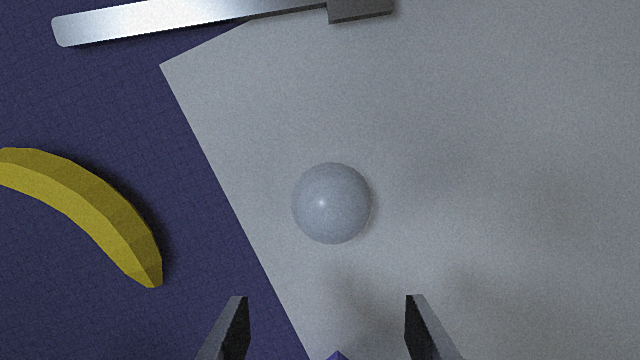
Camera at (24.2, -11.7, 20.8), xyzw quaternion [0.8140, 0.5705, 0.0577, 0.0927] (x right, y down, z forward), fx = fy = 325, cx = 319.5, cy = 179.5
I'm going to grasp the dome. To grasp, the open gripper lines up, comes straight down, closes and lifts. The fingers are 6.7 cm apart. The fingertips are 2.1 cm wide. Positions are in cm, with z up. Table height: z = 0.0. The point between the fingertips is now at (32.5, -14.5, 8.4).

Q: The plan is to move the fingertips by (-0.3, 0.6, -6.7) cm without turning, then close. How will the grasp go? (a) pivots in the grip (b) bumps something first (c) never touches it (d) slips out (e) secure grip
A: d

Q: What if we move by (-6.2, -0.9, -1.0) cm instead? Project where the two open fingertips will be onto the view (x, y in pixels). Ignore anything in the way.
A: (180, 189) and (337, 187)

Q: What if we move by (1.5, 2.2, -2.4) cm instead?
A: (312, 300) and (444, 298)

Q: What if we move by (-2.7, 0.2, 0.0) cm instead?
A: (229, 262) and (390, 260)

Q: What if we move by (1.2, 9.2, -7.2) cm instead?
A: (415, 218) and (521, 217)

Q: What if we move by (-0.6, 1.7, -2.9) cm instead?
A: (288, 262) and (418, 261)

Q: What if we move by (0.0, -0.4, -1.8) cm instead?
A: (250, 297) and (388, 296)

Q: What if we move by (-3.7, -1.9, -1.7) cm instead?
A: (189, 240) and (332, 238)
